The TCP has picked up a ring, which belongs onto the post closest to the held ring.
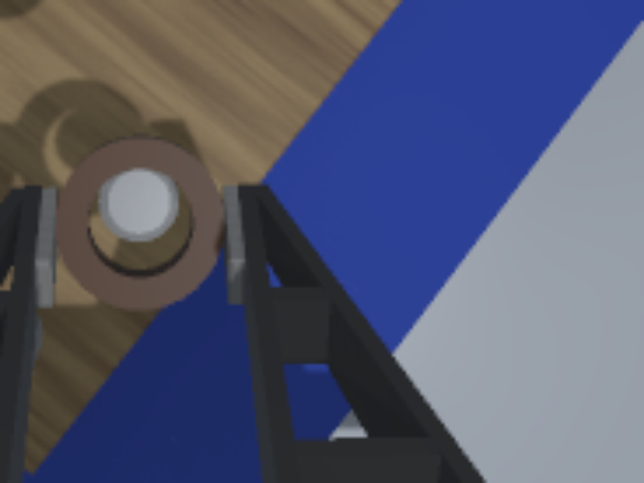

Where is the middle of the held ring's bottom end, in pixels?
[140, 216]

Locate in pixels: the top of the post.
[139, 201]

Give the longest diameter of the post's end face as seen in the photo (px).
64

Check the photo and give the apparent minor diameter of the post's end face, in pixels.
62

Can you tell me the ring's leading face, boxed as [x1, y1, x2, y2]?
[59, 135, 221, 299]

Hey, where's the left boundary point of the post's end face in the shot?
[107, 201]

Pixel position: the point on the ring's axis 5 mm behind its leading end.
[140, 221]

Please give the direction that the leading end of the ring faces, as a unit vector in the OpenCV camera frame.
[-0.02, 0.09, 1.00]

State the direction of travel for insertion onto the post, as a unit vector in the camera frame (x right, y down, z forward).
[-0.04, 0.11, 0.99]

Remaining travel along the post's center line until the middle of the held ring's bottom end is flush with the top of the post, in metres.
Unclear when looking along the axis: about 0.0000 to 0.0070 m. A look from the side would help.

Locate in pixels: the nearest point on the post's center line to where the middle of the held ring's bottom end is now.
[139, 202]

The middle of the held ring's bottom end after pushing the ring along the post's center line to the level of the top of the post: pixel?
[140, 215]

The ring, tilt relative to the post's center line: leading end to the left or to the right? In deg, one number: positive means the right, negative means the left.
0.9

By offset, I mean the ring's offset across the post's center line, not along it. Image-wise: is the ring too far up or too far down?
Too far down

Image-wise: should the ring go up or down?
Up
